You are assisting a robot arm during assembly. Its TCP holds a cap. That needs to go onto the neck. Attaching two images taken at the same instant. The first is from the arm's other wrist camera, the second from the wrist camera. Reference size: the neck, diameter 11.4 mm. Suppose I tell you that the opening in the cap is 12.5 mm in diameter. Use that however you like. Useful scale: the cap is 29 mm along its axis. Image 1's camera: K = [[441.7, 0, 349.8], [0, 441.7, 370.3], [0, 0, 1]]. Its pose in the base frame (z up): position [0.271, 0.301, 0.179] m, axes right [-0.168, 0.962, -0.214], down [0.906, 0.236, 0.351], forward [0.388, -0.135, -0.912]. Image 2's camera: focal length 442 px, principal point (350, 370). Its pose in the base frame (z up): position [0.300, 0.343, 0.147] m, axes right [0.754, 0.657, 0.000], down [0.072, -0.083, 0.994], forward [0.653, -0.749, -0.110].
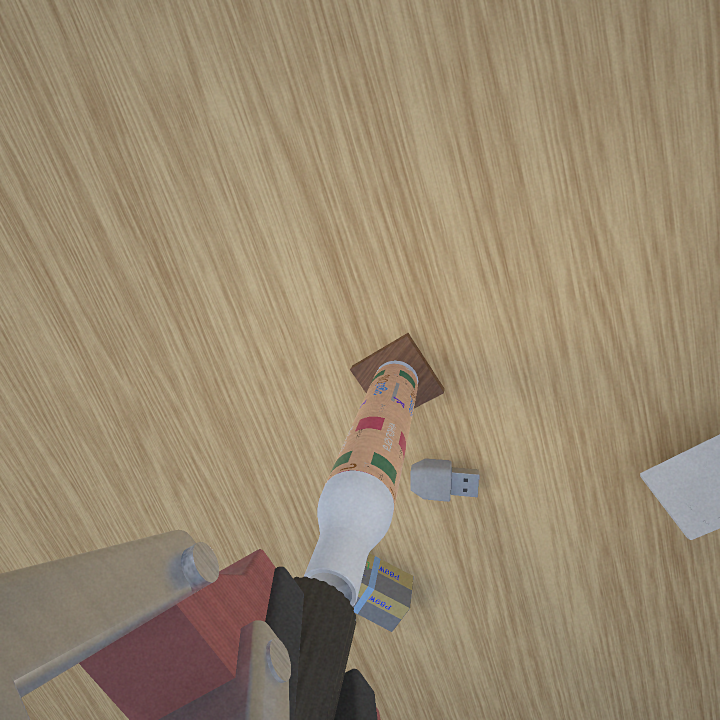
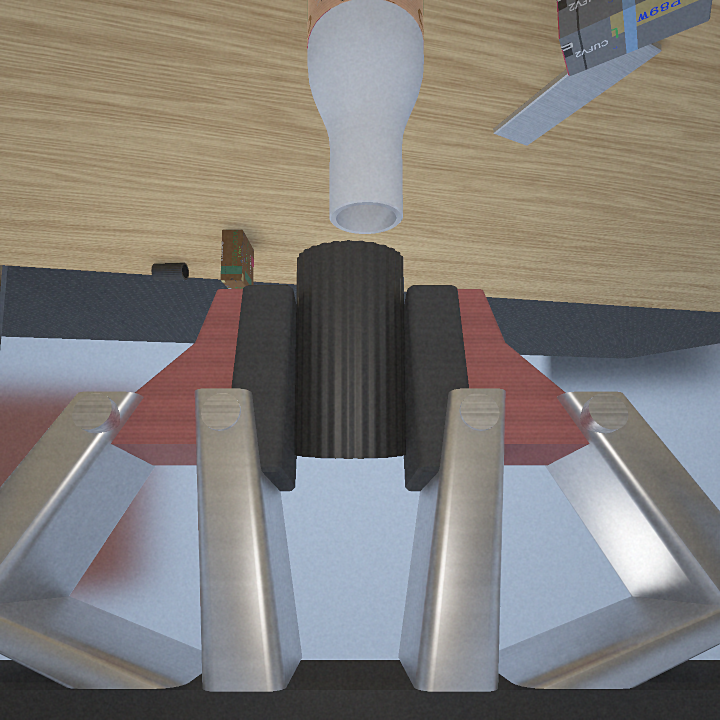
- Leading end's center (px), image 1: (312, 611)
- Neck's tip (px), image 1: (329, 591)
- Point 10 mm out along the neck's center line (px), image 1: (314, 637)
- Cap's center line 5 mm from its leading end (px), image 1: (304, 636)
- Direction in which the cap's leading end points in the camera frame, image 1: [0.21, -0.35, 0.91]
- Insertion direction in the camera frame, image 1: [0.21, -0.35, 0.91]
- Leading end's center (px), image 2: (350, 261)
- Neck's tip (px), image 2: (366, 219)
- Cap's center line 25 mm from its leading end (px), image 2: (350, 426)
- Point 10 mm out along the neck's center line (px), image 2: (366, 282)
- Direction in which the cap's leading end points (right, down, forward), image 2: [0.00, -0.99, 0.11]
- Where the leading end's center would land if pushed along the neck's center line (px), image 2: (350, 219)
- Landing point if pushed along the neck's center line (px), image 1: (322, 581)
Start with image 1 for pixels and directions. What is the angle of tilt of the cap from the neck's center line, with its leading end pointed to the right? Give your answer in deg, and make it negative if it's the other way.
0
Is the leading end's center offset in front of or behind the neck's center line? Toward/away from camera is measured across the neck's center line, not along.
In front
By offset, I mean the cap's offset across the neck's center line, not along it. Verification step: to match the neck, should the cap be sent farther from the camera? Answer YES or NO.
YES
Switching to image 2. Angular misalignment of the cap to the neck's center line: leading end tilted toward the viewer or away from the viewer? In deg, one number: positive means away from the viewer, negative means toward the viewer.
0
